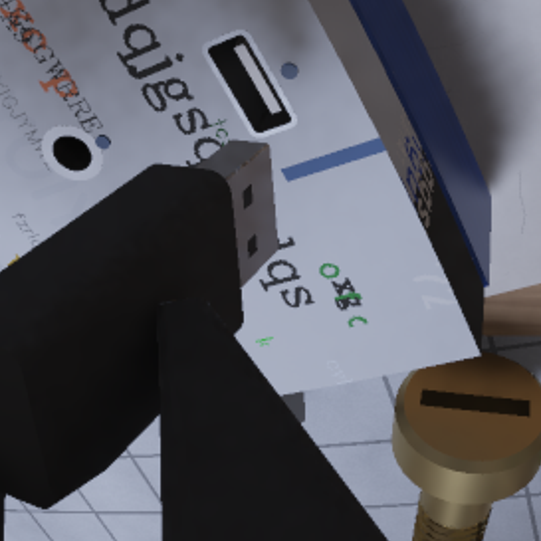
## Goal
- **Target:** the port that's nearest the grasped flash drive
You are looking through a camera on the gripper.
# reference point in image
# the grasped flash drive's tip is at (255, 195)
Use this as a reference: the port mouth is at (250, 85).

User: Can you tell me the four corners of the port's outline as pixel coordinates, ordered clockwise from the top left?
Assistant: (205, 48), (243, 33), (293, 121), (256, 134)
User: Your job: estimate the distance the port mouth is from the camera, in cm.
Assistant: 11.0 cm
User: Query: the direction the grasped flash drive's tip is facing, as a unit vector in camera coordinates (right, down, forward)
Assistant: [0.60, -0.41, 0.69]
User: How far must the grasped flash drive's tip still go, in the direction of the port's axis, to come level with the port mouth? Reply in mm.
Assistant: 19.0 mm
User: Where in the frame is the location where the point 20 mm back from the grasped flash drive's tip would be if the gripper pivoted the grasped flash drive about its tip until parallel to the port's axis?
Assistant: (204, 329)
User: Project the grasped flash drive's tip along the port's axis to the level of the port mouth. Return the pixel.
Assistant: (289, 102)
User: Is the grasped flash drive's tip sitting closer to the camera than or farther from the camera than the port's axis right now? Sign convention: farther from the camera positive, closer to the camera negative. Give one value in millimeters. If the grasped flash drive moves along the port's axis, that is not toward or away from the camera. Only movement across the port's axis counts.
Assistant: +0.2
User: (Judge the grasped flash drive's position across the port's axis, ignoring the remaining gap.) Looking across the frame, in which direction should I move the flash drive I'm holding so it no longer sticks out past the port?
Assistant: To the left.
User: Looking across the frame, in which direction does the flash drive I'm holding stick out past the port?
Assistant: To the right.
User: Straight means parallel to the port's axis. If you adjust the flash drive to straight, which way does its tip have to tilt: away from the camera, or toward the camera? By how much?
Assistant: Toward the camera, 4 degrees
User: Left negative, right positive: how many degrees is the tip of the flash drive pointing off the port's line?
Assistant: 16°
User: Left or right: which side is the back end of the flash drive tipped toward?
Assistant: Left
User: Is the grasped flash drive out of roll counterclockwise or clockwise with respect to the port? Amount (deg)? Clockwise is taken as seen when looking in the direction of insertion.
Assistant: 19 deg clockwise
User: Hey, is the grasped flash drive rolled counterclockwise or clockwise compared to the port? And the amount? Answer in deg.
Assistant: 19 deg clockwise
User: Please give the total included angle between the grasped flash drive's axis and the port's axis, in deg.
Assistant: 17
